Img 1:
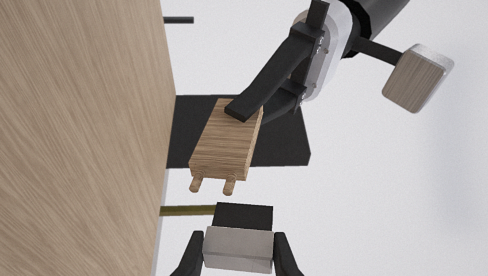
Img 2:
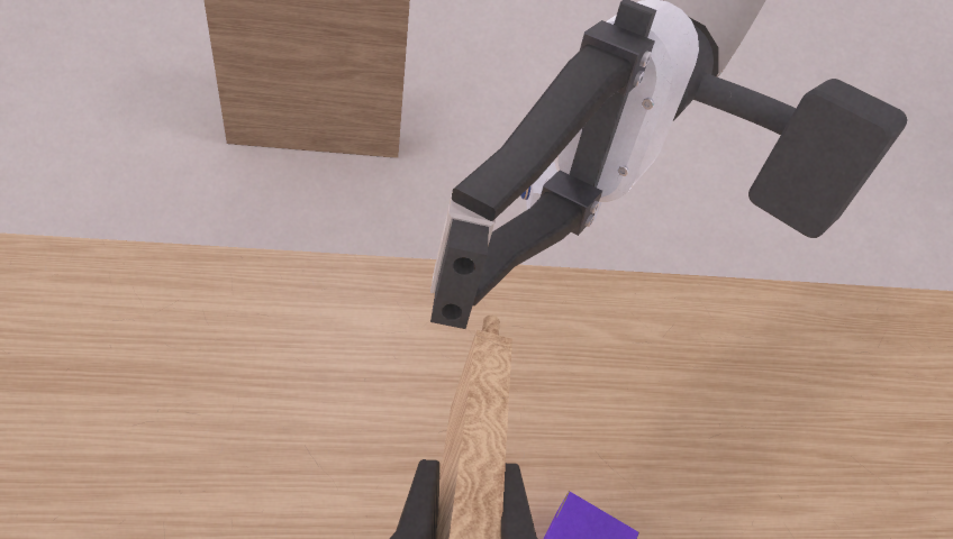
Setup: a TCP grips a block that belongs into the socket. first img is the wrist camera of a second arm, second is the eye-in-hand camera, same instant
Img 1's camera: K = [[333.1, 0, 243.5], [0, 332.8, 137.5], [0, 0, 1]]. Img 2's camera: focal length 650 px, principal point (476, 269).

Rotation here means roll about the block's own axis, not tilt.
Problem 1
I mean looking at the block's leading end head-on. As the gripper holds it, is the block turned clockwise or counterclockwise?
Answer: counterclockwise
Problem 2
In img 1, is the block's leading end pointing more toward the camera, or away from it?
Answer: toward
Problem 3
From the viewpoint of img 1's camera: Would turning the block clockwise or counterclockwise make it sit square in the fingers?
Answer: clockwise
